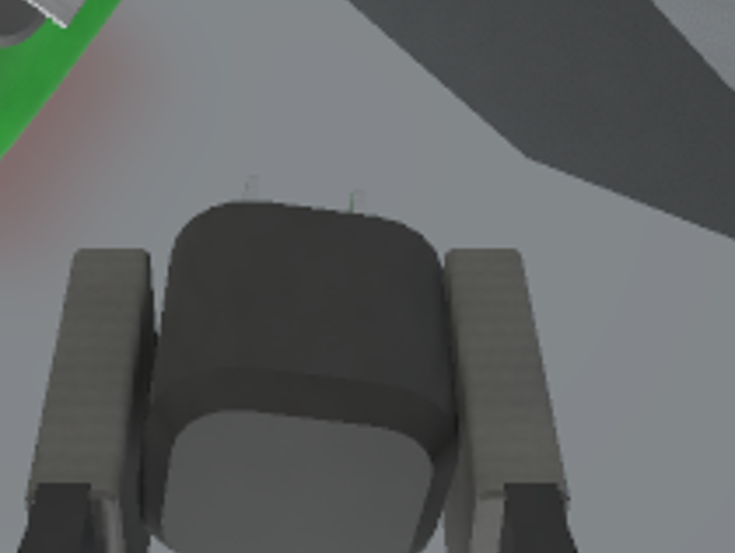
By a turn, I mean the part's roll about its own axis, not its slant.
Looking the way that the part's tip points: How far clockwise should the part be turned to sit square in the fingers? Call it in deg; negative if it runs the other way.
-9
